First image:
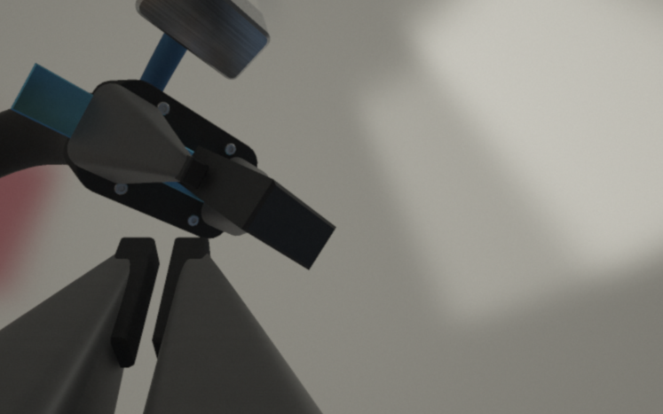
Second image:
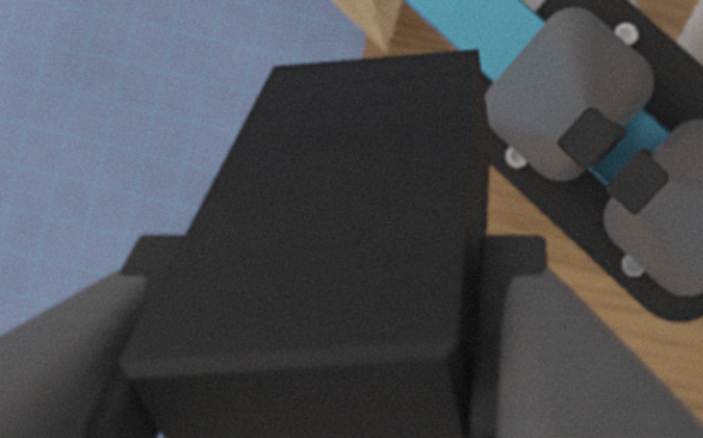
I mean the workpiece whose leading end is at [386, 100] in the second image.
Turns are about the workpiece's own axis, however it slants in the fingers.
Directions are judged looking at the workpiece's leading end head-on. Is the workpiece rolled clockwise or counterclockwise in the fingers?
clockwise
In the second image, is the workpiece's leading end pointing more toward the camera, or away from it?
away
